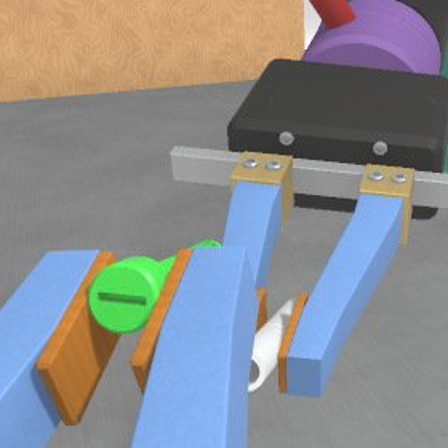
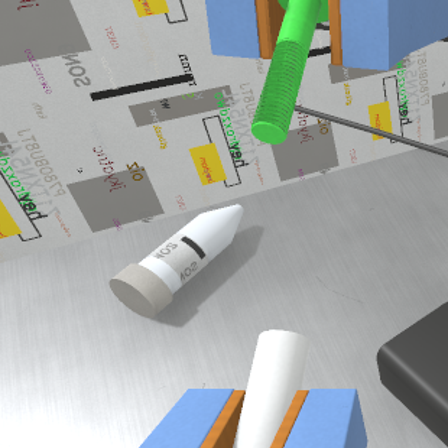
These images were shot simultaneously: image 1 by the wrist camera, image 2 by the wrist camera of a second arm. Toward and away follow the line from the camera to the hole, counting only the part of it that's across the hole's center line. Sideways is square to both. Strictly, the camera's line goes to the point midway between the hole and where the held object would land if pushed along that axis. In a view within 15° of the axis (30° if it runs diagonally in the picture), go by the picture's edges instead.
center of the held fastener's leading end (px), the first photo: (210, 253)
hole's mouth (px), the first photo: (245, 371)
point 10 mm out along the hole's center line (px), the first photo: (233, 386)
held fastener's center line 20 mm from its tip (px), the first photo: (172, 273)
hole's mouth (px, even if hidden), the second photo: (285, 339)
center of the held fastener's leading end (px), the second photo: (268, 134)
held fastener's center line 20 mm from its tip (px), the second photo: (291, 51)
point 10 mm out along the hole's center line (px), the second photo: (294, 294)
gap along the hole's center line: 24.9 mm
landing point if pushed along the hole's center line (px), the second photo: (235, 258)
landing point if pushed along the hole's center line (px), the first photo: (244, 235)
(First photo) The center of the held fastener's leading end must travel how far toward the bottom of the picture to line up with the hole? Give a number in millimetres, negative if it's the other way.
33.2
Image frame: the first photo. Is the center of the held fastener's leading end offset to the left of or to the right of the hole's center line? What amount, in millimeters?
left, 0.4 mm
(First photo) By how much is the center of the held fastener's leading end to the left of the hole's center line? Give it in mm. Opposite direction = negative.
0.4
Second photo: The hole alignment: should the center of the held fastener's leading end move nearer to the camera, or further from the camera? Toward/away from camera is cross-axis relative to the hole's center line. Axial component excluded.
further
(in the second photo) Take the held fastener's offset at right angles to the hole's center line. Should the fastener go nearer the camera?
No
